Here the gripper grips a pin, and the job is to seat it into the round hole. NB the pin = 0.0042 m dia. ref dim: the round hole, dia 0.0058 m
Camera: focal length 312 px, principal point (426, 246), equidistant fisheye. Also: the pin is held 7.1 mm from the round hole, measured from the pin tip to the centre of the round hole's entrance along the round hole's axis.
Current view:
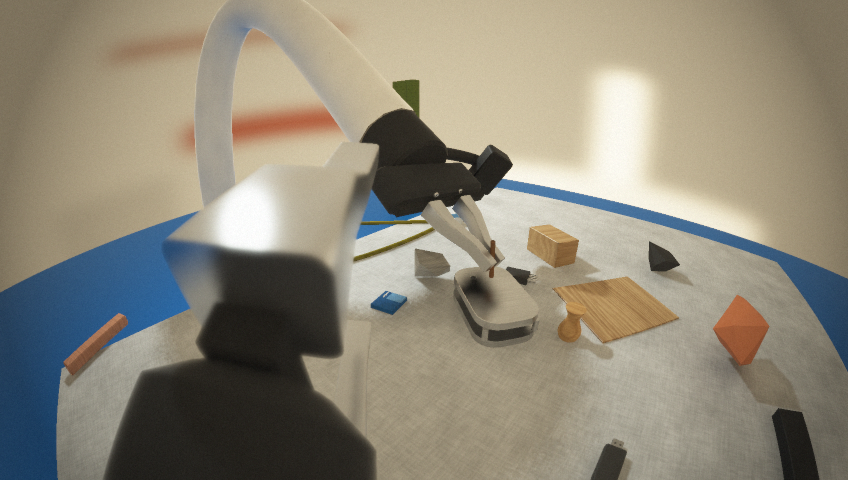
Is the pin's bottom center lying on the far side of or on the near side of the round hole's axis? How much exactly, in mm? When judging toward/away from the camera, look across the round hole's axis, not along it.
9.6 mm to the near side
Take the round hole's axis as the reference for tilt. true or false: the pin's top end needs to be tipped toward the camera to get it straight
false
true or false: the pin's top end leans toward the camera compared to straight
true
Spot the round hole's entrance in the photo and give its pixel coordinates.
(473, 277)
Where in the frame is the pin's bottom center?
(491, 277)
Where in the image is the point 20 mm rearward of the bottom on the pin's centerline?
(492, 257)
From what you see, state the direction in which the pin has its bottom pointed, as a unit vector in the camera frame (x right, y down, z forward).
[0.06, 0.88, 0.46]
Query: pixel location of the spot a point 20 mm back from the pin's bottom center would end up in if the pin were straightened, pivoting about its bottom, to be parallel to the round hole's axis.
(493, 256)
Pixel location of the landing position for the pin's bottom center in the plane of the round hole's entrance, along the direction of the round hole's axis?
(490, 284)
